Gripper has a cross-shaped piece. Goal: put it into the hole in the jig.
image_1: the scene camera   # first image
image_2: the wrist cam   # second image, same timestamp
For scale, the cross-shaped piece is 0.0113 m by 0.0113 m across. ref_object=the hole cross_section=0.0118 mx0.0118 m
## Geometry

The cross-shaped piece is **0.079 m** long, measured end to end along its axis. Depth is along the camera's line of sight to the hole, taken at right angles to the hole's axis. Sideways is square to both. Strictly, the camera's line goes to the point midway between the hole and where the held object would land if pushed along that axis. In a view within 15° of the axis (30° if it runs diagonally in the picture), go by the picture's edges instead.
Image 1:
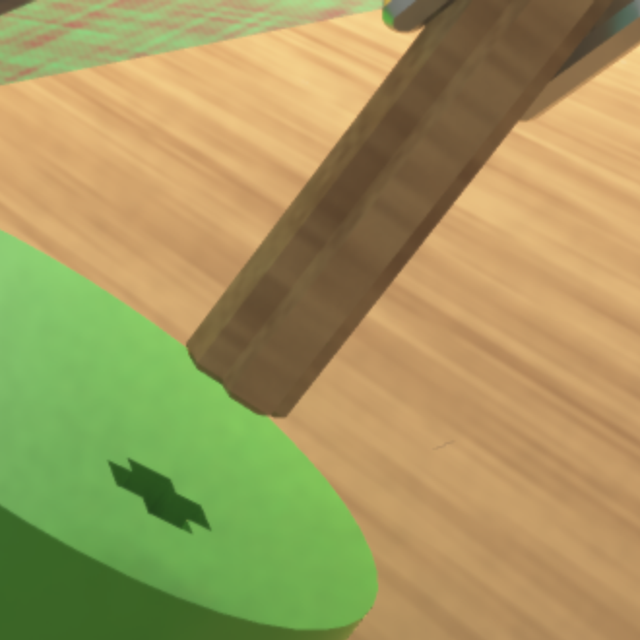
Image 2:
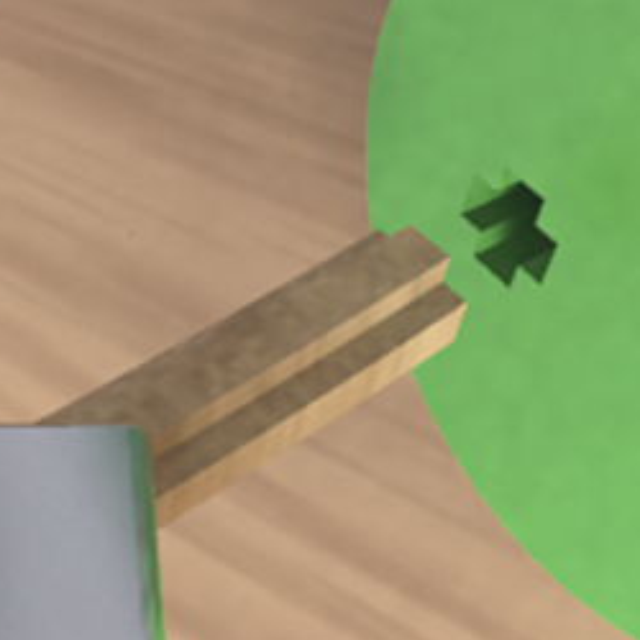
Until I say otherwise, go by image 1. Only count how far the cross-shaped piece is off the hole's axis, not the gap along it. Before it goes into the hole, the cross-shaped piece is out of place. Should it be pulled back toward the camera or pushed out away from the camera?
Pulled back

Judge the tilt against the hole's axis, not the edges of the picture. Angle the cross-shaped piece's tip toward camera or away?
away

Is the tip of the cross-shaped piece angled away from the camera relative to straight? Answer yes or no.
no

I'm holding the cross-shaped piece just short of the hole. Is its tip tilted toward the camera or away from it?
Toward the camera.

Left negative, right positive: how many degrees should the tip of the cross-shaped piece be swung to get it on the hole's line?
3°

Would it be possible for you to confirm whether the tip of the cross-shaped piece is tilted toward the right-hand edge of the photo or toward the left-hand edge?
It is tilted toward the left-hand edge.
